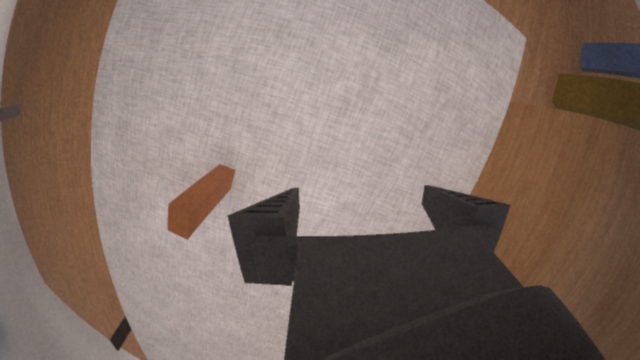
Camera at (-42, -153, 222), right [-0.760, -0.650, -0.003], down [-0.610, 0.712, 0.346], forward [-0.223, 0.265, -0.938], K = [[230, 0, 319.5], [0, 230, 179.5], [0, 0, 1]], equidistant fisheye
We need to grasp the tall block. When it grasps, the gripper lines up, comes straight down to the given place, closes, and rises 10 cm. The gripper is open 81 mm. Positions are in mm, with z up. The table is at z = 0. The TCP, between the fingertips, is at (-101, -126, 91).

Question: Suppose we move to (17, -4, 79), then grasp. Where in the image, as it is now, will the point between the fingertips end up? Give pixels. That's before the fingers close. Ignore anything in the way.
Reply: (154, 204)

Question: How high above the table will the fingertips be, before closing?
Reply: 79 mm

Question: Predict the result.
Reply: A finger hits the tall block on the way in.

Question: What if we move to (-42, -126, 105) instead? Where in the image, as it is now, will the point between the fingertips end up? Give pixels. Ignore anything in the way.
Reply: (286, 139)

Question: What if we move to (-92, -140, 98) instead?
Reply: (370, 175)

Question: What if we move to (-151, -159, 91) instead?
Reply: (444, 203)

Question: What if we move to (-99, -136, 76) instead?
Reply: (367, 174)

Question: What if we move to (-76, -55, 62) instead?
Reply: (274, 223)

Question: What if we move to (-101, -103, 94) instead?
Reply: (339, 222)

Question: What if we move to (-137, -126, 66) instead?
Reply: (389, 209)
